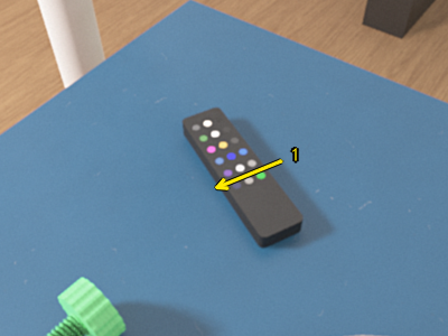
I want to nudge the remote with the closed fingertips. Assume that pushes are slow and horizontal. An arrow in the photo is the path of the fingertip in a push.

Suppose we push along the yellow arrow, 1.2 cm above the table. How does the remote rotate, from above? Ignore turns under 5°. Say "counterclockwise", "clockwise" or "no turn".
clockwise
